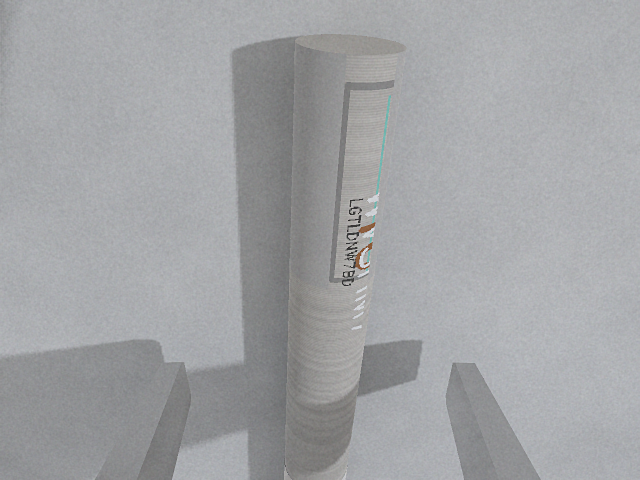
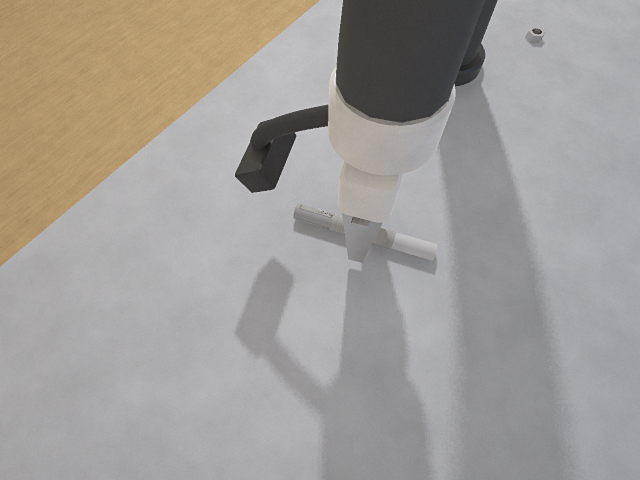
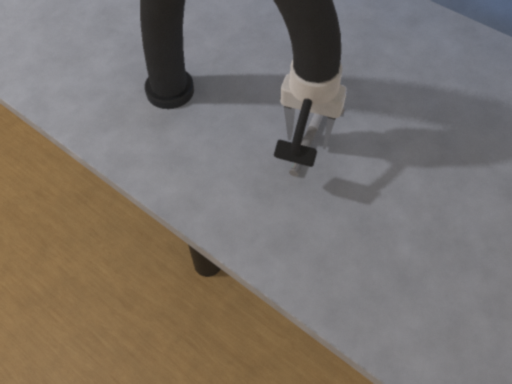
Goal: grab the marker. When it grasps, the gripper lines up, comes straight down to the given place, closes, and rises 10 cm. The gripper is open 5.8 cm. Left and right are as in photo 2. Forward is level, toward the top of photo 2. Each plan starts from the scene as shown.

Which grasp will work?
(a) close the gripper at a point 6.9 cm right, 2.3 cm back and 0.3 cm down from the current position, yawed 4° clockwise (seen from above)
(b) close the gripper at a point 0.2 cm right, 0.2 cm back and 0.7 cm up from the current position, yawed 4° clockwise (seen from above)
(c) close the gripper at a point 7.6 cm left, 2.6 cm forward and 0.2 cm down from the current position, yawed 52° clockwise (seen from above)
(a)

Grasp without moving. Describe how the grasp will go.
It's held firmly, and lifts cleanly.

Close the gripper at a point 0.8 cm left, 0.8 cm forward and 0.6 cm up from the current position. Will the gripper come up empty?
Yes

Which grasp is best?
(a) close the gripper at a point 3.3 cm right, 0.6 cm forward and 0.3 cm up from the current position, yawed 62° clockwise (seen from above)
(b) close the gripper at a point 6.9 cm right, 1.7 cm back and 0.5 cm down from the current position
(b)

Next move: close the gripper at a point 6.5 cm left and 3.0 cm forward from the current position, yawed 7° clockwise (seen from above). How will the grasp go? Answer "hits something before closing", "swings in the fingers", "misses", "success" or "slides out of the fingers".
success

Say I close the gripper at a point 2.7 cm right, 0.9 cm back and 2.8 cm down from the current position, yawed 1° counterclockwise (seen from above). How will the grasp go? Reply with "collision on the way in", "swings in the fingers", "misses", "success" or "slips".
collision on the way in

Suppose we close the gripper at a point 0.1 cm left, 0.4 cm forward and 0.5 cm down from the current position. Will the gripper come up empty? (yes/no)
no

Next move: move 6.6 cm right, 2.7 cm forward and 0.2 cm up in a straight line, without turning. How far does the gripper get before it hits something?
About 3.3 cm

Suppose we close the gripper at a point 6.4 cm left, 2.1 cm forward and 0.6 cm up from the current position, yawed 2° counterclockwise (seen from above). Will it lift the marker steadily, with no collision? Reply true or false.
false
